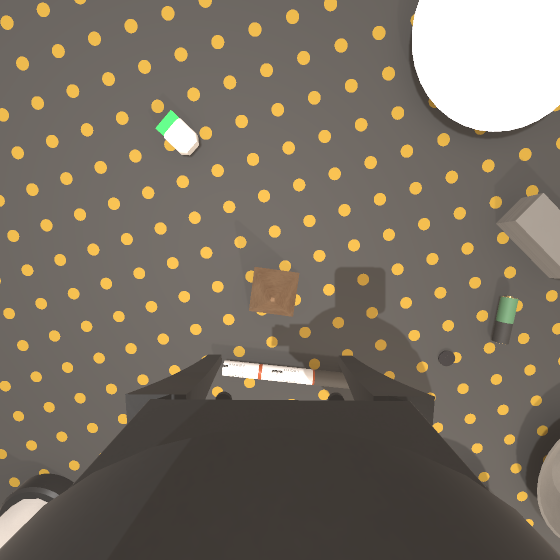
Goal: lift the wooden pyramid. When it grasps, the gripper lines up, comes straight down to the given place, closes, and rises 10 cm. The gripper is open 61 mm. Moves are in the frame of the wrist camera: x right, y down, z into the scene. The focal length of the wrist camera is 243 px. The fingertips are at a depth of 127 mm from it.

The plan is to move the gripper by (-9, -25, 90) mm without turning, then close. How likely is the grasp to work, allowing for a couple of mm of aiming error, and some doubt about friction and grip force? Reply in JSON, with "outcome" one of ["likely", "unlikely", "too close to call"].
{"outcome": "unlikely"}
